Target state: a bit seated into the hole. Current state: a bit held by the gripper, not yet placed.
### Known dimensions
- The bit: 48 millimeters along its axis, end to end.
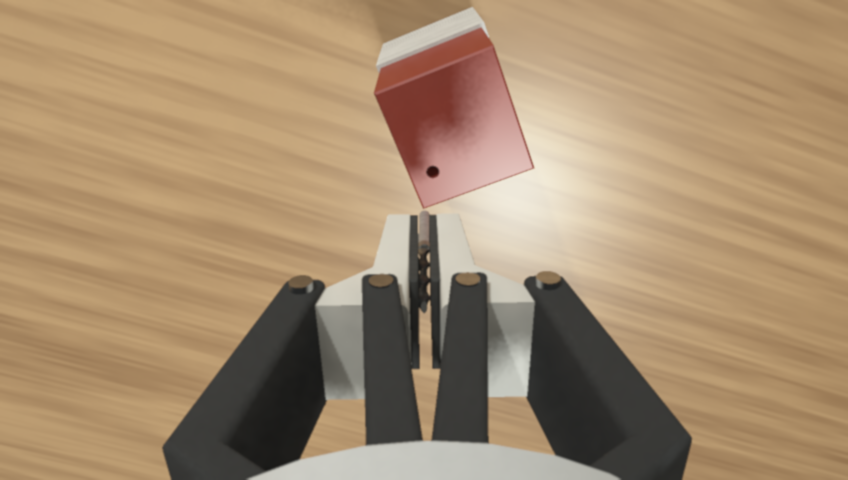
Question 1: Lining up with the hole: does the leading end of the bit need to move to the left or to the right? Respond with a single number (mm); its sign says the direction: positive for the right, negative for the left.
3

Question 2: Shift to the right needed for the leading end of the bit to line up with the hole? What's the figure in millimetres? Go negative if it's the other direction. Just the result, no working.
3

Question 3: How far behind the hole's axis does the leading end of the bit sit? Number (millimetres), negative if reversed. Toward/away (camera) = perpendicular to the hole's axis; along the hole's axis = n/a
6

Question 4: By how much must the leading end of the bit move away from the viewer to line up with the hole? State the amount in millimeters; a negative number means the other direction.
-6

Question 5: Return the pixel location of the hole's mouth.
(432, 172)

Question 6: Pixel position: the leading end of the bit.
(424, 214)

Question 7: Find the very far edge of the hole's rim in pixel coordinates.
(433, 178)

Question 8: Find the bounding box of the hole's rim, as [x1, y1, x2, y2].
[426, 165, 439, 178]

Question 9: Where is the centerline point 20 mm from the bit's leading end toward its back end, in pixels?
(424, 247)

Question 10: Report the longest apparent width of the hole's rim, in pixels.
13

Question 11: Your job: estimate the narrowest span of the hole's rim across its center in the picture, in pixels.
13

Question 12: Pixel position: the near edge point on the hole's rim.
(432, 165)

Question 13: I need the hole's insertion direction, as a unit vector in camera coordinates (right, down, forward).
[-0.01, -0.44, 0.90]

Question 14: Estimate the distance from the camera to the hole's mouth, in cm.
19.1 cm

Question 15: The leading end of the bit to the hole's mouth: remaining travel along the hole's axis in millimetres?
19 mm

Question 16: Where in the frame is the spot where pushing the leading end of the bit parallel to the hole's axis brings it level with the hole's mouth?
(424, 190)
